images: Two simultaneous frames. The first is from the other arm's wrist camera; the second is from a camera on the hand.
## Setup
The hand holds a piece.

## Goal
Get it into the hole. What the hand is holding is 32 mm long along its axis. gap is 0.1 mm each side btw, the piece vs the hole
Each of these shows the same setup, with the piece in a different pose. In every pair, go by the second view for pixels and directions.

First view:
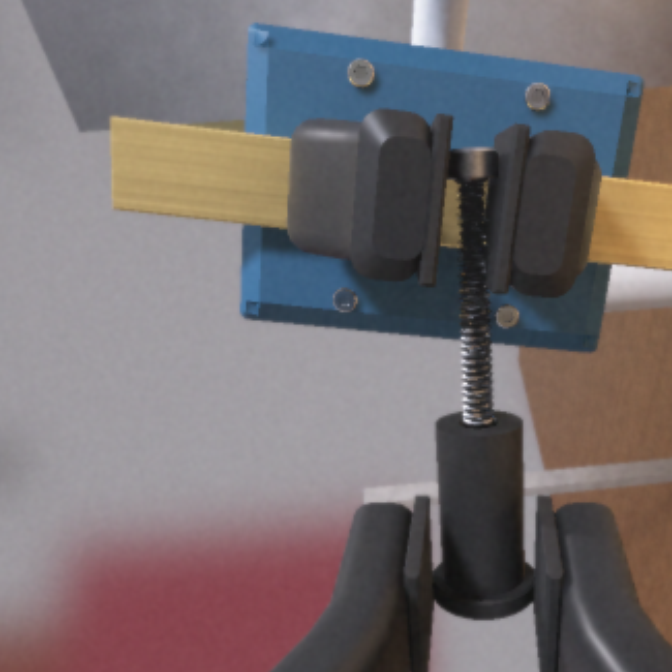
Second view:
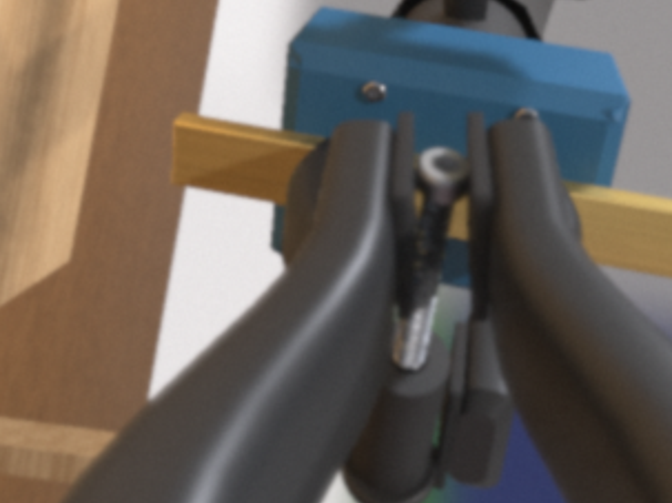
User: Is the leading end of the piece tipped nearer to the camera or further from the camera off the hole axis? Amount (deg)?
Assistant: 0°

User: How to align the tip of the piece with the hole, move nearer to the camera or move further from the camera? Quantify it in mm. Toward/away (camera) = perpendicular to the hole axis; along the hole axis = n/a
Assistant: 0.0 mm
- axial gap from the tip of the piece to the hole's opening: 0.2 mm

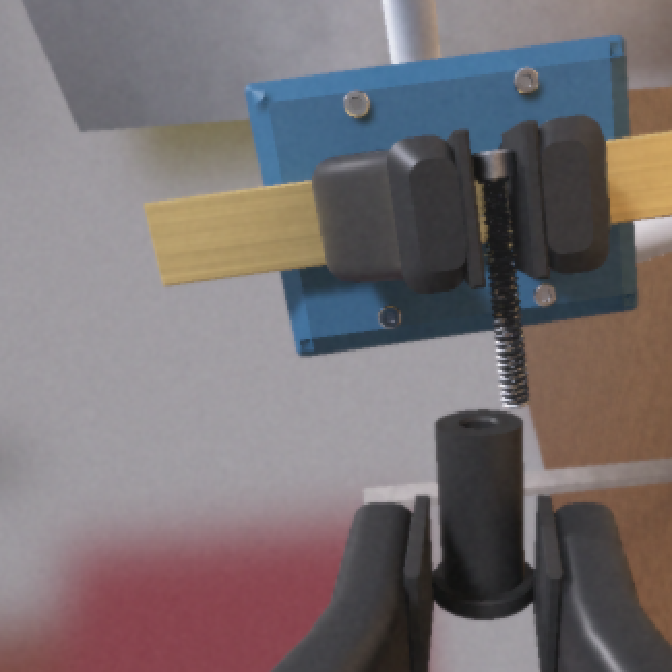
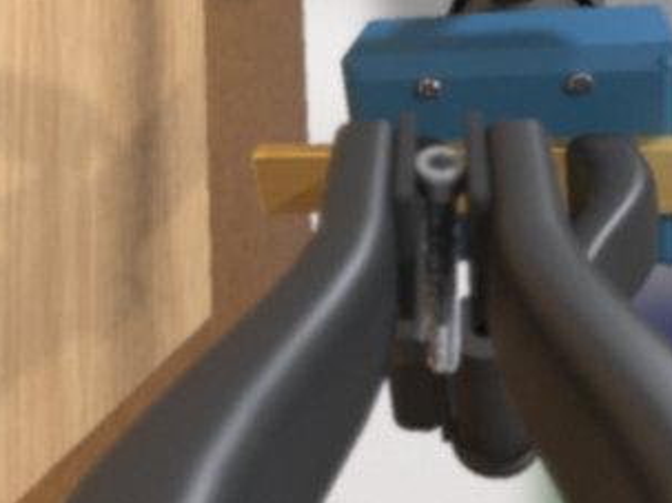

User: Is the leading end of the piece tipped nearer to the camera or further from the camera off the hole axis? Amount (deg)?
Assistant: 0°

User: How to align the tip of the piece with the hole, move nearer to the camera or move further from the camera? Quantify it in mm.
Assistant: further, 5.4 mm
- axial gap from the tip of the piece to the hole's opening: 0.3 mm

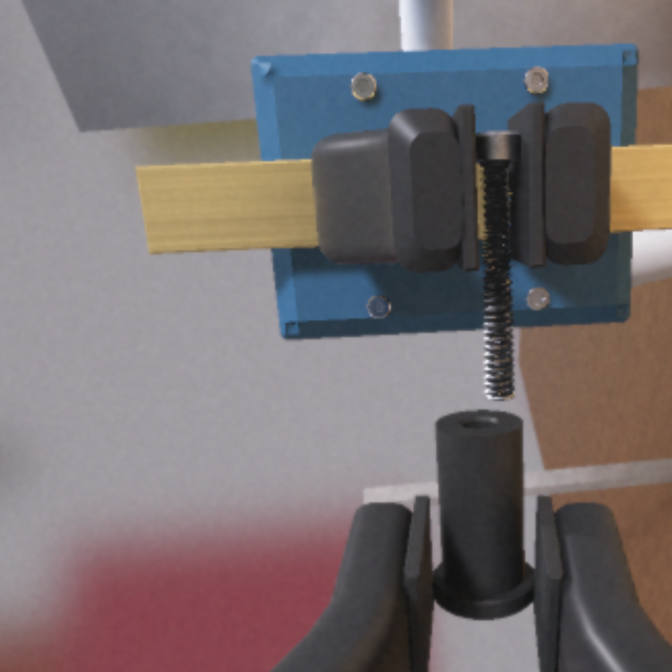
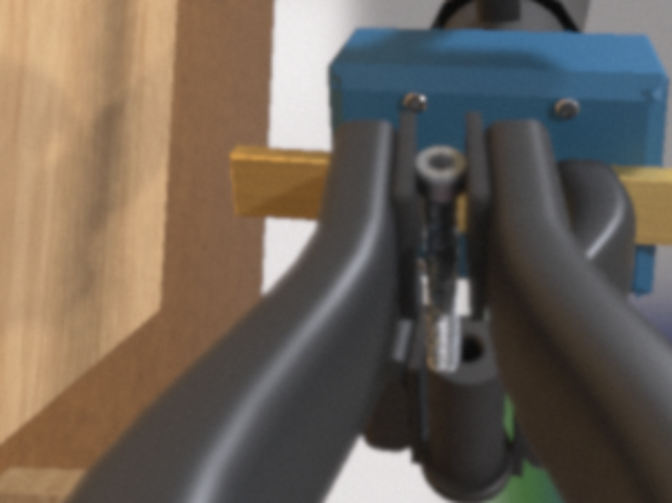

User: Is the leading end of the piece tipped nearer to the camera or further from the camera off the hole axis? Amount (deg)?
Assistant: 0°

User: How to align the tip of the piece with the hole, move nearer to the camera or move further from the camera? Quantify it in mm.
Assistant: further, 3.8 mm
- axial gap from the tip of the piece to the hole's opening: 2.1 mm
